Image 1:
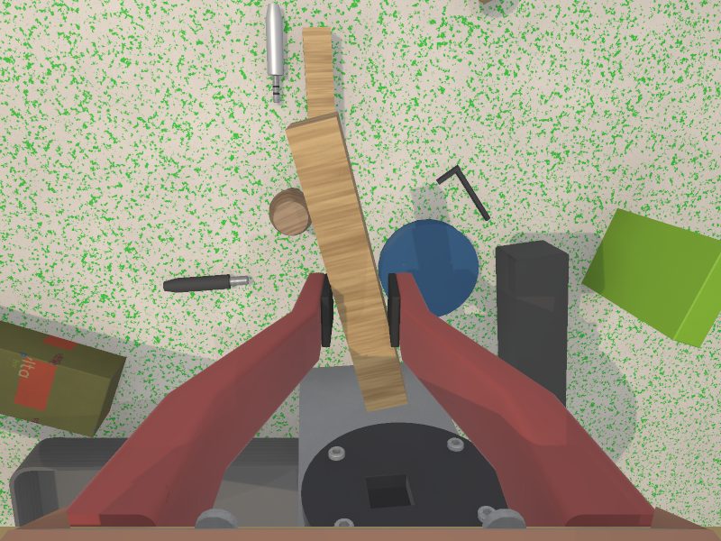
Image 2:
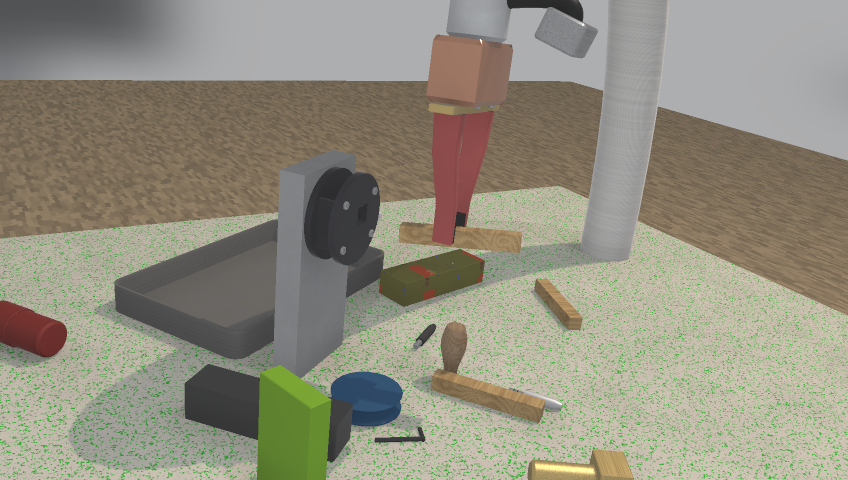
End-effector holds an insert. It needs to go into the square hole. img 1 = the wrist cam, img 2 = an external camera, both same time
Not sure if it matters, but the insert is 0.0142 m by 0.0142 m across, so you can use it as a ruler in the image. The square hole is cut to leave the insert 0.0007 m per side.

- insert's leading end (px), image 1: (386, 395)
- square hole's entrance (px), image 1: (389, 490)
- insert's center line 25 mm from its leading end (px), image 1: (370, 335)
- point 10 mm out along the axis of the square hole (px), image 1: (389, 467)
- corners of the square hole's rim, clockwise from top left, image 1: (365, 476), (406, 473), (415, 504), (370, 508)
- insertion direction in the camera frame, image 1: [0.00, 0.95, 0.31]
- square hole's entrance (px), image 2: (362, 214)
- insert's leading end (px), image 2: (400, 232)
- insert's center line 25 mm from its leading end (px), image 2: (431, 234)
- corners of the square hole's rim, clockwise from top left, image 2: (358, 208), (367, 203), (366, 221), (357, 226)
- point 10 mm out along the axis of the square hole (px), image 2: (373, 217)
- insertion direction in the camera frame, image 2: [-0.91, -0.24, 0.34]
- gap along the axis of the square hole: 35.4 mm
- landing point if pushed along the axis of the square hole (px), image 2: (362, 222)
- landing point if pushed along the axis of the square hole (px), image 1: (385, 477)

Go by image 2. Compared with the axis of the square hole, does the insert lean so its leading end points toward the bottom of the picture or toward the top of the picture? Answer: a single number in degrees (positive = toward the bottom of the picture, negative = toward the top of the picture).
9

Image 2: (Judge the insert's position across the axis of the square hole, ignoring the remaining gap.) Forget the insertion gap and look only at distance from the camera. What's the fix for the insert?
Move it toward the camera.

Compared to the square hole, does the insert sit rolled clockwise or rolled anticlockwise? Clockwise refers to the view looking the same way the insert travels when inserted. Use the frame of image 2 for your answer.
clockwise

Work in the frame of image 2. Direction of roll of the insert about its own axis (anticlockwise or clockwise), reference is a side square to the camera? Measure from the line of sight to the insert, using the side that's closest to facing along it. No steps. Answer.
anticlockwise

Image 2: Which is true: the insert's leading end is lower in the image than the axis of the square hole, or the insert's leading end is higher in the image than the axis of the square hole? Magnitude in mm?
6.1 mm lower

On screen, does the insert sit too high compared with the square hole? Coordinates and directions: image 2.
No

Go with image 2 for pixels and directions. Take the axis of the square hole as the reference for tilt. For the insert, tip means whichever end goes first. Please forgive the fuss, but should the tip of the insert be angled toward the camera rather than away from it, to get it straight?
No

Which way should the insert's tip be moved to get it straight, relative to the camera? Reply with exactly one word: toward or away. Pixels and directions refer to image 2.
away

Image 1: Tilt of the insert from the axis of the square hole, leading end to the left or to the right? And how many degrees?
13° right

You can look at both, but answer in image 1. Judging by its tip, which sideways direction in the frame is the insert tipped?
Right
